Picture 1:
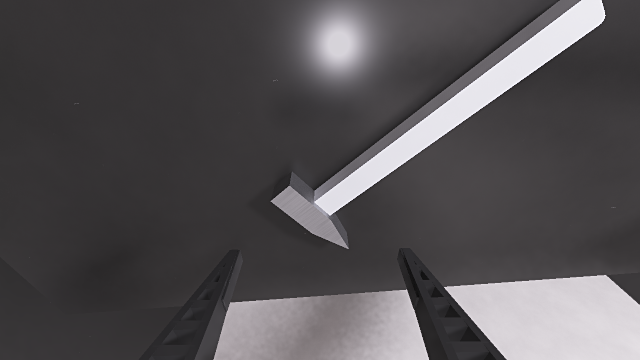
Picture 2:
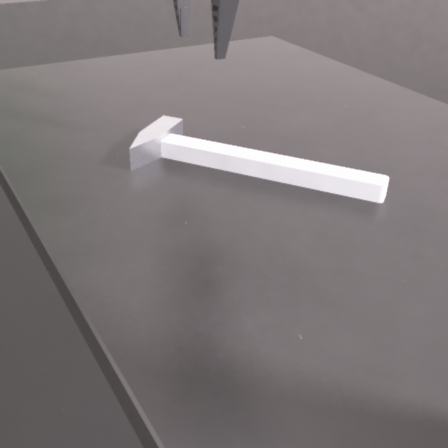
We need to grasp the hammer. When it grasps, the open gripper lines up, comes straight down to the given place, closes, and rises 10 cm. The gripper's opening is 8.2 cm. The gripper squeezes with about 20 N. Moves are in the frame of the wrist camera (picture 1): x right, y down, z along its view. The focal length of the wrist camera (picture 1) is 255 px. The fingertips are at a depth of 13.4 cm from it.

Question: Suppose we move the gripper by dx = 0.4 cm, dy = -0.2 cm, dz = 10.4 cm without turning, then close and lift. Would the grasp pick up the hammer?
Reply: Yes.

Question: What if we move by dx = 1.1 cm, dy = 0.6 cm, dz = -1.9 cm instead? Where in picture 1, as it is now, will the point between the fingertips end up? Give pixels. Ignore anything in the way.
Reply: (343, 280)

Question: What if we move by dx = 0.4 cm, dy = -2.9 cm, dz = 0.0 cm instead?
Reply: (327, 198)

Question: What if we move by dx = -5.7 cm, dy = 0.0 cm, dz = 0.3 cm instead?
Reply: (214, 252)

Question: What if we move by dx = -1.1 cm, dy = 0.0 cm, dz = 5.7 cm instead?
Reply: (305, 232)
